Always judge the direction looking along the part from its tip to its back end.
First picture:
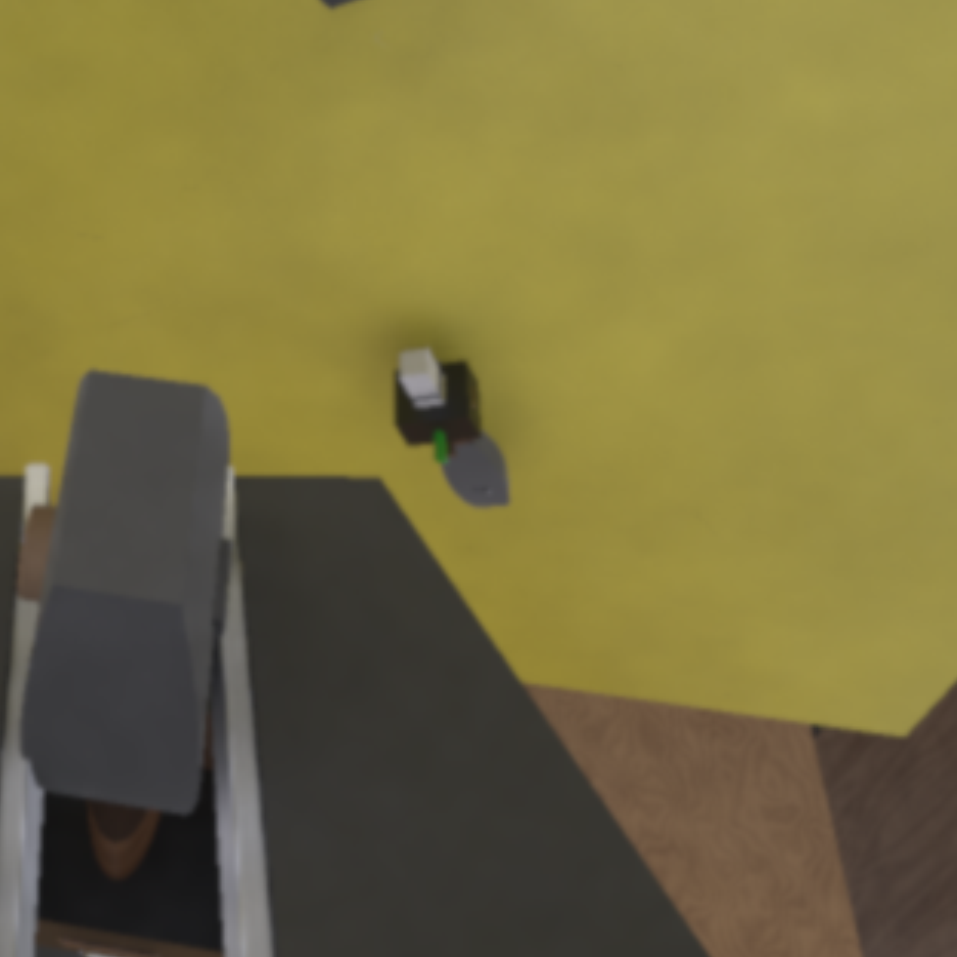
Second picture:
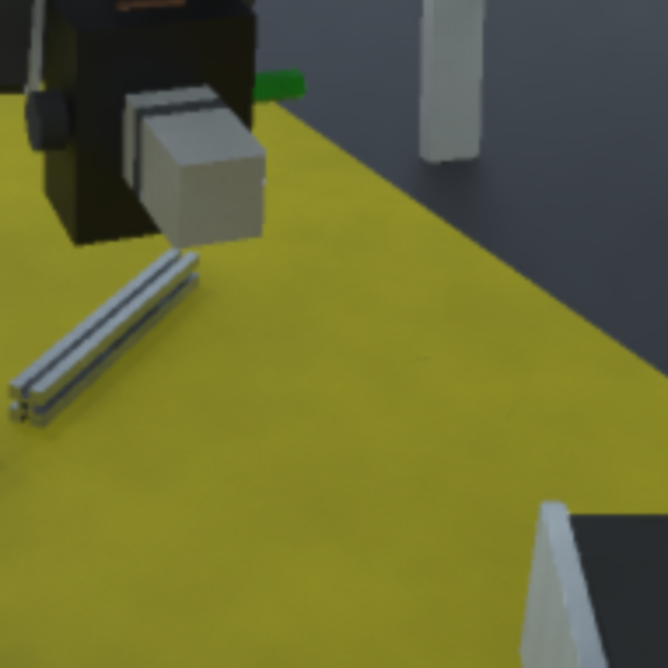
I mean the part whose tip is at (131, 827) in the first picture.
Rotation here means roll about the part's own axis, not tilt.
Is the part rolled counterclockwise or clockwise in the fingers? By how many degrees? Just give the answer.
8° counterclockwise
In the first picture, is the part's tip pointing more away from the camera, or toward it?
away
